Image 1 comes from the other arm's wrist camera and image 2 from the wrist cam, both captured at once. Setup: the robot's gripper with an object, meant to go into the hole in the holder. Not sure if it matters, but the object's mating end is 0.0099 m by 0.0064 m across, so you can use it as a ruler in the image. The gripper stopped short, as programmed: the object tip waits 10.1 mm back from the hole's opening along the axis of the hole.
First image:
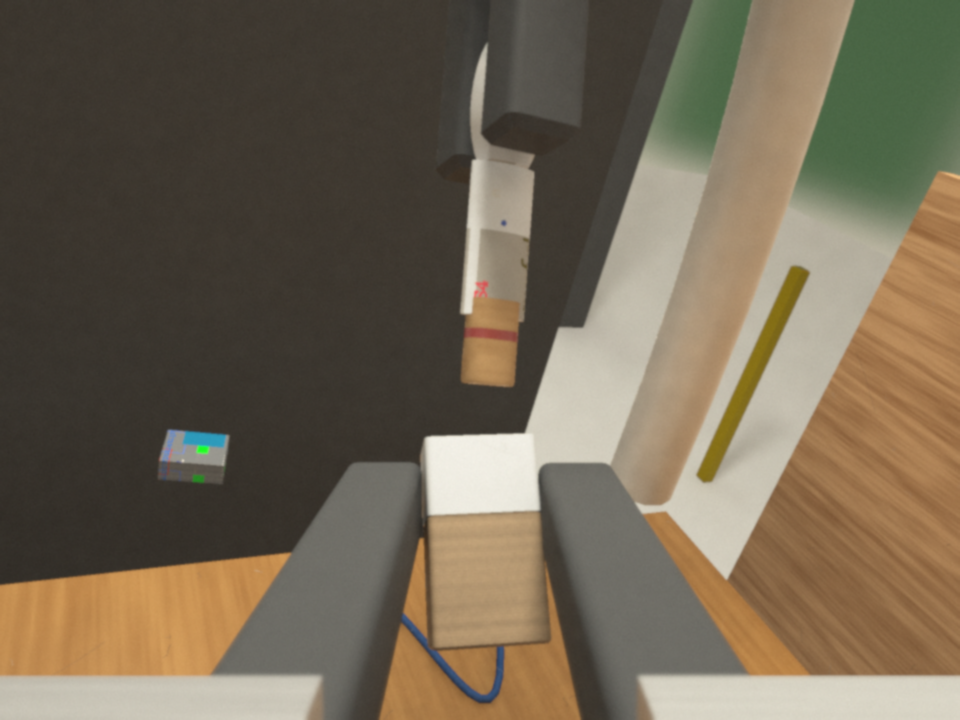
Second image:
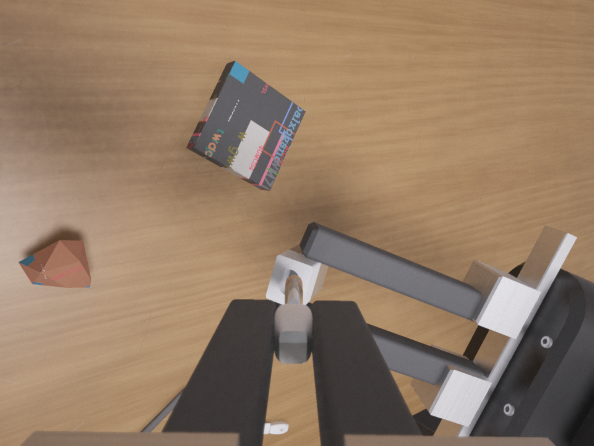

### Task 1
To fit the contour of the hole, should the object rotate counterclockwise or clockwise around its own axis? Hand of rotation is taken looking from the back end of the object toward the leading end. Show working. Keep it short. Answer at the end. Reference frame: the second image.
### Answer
Across its leading end, its midline runs from [285, 287] to [302, 287]
Matched to the hole, that would run from [286, 285] to [301, 289]
So it's rolled about 16° counterclockwise
=> clockwise

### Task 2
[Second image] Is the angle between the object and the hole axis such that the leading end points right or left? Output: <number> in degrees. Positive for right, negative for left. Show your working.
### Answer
Leading end at [293, 287]
50 mm back along its center line: [293, 329]
If it were straight, that would be at [240, 329]
The difference has a component of 50.5 px right
At about 3.43 px/mm, that's 50.5 / 3.43 = 14.7 mm
Its back end leans asin(14.7 / 50) = 17° that way, so its leading end points left
=> -17

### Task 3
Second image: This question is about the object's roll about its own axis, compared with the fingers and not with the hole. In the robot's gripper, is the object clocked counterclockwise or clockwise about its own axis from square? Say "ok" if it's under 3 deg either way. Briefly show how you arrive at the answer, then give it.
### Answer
Across its leading end, its midline runs from [285, 287] to [302, 287]
Square in the fingers, that would run from [285, 287] to [302, 287]
So it's rolled about 0°
=> ok

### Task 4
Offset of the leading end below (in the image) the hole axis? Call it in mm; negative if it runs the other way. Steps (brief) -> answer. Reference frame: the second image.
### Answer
Leading end at [293, 287], hole at [288, 282]
Gap along the axis ≈ 10.1 mm
Pushed straight in, it lands at [301, 281]
Its miss has a component of 2.0 px up in the image
Scale that way ≈ 2.46 px/mm
Offset = 2.0 / 2.46 = 0.8 mm
=> -0.8
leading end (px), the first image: [487, 384]
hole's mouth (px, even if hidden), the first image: [475, 445]
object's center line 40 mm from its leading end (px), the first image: [503, 167]
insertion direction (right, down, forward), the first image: [0.06, 0.94, -0.33]
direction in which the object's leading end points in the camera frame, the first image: [-0.07, 0.99, -0.07]
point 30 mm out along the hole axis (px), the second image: [261, 302]
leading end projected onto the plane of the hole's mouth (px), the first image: [491, 439]

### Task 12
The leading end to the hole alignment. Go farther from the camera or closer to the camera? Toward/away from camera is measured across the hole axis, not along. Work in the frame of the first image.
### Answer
farther

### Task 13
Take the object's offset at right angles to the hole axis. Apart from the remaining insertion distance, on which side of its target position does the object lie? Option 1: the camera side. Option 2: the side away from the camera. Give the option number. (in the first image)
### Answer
1

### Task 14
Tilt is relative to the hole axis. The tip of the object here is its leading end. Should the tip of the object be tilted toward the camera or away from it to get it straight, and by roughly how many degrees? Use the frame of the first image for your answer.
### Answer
Toward the camera, 15°
